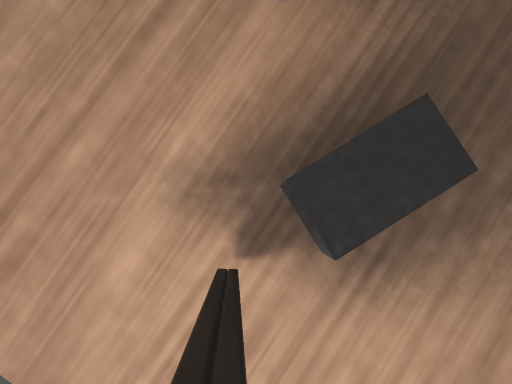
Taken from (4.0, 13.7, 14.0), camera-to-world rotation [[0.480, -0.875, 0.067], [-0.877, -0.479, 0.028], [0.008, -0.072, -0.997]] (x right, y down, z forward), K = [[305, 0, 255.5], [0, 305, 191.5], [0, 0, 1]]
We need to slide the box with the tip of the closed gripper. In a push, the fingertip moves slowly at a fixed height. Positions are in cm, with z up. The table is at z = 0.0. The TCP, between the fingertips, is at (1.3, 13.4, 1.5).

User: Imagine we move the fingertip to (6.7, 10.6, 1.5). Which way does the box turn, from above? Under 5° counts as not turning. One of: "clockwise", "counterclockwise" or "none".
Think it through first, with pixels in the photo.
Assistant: The push goes from (227, 276) to (350, 191).
In the photo, it goes mostly right.
The center of mass is at (370, 178).
The push's line passes through the center of mass.
Pushing right, through the center of mass, slides it with almost no turn.
Answer: none

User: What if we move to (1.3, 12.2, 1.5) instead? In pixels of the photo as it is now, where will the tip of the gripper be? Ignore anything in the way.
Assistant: (253, 290)
